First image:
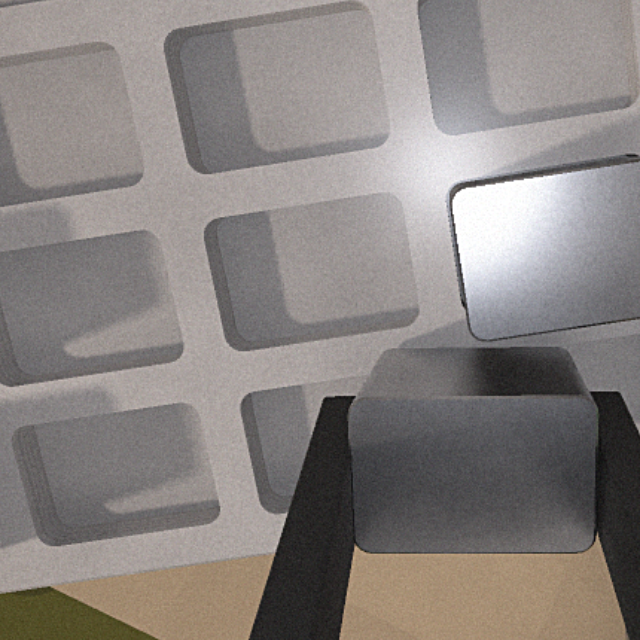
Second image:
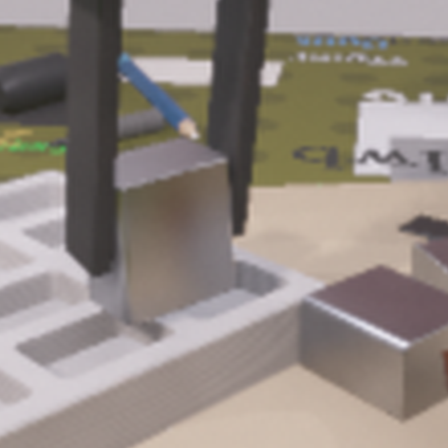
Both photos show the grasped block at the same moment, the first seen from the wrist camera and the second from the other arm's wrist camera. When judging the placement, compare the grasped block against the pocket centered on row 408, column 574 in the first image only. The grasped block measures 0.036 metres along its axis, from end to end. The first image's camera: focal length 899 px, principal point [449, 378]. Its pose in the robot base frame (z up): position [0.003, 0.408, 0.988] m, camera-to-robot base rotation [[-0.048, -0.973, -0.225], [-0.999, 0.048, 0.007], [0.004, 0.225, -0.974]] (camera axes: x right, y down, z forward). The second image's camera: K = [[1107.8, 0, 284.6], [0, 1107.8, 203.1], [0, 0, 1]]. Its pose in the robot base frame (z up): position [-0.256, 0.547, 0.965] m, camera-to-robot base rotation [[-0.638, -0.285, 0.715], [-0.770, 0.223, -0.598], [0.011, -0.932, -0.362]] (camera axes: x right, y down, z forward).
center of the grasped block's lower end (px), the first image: [475, 409]
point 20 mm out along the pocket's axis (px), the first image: [593, 441]
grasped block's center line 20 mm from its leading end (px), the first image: [474, 442]
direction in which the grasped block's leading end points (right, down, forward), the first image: [0.04, -0.21, 0.98]
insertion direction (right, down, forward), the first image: [0.00, -0.22, 0.97]
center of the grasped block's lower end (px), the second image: [162, 293]
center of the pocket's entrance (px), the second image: [220, 288]
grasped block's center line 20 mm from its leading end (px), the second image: [157, 222]
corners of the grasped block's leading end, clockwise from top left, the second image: [85, 298], [192, 262], [238, 289], [129, 328]
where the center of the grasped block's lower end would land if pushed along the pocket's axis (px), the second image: [163, 304]
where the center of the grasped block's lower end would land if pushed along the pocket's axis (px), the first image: [474, 405]
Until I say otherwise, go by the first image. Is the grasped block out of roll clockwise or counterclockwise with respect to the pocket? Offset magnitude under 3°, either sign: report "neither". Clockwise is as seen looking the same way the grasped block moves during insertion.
clockwise
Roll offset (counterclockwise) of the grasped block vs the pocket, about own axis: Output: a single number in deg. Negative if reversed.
-8
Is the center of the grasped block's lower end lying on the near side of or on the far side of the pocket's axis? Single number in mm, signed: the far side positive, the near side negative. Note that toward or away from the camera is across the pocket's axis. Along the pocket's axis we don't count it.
-6.3
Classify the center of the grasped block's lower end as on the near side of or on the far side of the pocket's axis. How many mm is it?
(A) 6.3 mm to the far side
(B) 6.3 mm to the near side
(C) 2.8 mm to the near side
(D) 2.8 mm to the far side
B
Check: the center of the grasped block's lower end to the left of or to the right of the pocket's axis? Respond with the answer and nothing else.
left
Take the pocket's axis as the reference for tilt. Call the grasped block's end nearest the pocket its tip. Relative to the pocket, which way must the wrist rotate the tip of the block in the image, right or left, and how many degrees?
Left, 2 degrees
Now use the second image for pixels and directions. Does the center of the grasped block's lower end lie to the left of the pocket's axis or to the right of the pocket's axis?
left
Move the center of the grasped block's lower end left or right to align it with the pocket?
right
